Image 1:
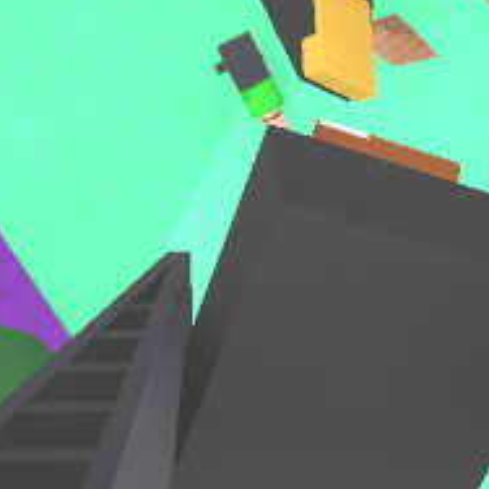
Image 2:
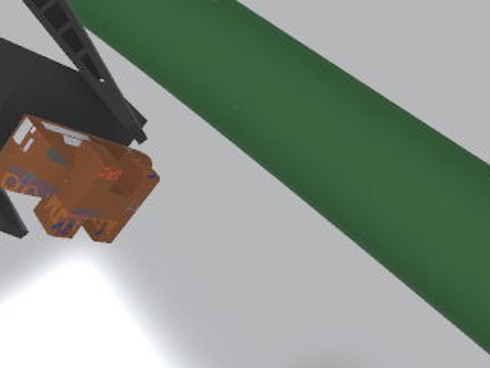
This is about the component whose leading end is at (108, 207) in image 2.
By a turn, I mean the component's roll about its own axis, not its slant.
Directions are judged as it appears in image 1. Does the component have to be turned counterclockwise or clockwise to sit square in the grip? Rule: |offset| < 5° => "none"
Counterclockwise
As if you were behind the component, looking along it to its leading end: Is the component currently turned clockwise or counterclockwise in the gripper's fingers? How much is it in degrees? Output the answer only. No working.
20° clockwise
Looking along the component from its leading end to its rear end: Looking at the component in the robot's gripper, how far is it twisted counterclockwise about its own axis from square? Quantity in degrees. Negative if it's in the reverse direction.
20
